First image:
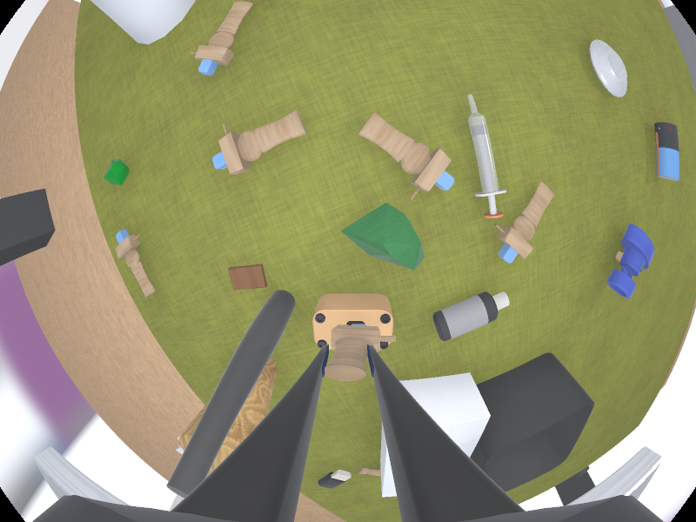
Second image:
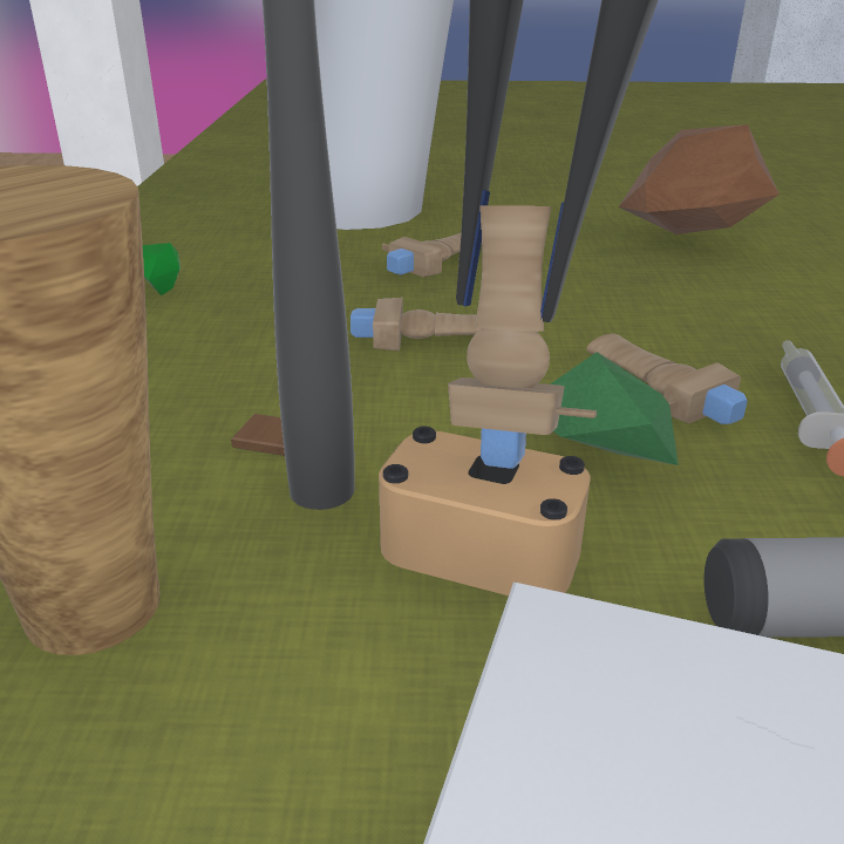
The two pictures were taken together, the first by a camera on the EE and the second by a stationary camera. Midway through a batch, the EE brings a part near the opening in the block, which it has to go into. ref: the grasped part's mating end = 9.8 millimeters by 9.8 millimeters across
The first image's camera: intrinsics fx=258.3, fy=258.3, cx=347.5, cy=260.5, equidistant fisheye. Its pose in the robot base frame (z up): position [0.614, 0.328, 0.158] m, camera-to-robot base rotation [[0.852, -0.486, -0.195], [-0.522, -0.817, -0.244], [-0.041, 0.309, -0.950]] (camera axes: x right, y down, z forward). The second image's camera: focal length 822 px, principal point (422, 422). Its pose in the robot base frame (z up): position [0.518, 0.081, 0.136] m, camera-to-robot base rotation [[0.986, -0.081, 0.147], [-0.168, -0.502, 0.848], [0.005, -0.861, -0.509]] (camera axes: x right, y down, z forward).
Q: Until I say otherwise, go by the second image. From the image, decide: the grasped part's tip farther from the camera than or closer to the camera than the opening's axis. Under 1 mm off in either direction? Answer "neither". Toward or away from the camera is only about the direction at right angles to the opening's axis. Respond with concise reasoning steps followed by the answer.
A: The second image: leading end at (502, 463), opening at (493, 468)
The first image: leading end at (359, 330), opening at (355, 328)
Let g be the gap along the axis, d the offset away from the second image's camera, and s the offset to the right in the second image
s ≈ 2.1 mm
In the second image it looks 1.6 mm out along the axis: 0.83 g + 0.55 d = 1.6
In the first image it looks 1.2 mm out along the axis: 0.55 g - 0.81 d - 0.23 s = 1.2
Solving: g = 2.3 mm, d = -0.5 mm
=> neither
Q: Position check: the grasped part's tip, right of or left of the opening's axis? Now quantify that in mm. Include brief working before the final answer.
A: Leading end at (502, 463), opening at (493, 468)
Gap along the axis ≈ 2.3 mm
Pushed straight in, it lands at (502, 470)
Its miss has a component of 8.2 px right
Scale that way ≈ 3.92 px/mm
Offset = 8.2 / 3.92 = 2.1 mm
=> right, 2.1 mm
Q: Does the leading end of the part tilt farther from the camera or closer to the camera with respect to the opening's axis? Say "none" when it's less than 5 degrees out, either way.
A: closer
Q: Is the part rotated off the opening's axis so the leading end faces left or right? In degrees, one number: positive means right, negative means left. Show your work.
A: Leading end at (502, 463)
50 mm back along its center line: (512, 263)
If it were straight, that would be at (514, 276)
The difference has a component of 3.2 px left
At about 4.32 px/mm, that's 3.2 / 4.32 = 0.7 mm
Its tail end leans asin(0.7 / 50) = 1° that way, so its leading end points right
=> +1
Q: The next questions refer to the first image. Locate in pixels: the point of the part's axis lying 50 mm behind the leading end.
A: (348, 360)
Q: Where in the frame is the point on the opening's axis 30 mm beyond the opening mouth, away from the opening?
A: (354, 358)
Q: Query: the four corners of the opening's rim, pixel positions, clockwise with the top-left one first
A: (346, 321), (364, 321), (364, 335), (347, 335)
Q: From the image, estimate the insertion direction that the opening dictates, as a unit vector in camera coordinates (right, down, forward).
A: [0.04, -0.31, 0.95]
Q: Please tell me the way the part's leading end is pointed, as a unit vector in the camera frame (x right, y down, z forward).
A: [0.14, -0.01, 0.99]
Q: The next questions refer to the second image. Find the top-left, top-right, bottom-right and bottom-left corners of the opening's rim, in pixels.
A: (479, 453), (520, 462), (508, 485), (466, 475)
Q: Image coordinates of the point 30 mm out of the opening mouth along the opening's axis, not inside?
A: (500, 364)
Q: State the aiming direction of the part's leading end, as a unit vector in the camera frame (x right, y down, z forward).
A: [-0.03, 0.98, 0.21]
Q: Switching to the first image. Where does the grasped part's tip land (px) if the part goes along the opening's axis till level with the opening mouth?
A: (359, 328)
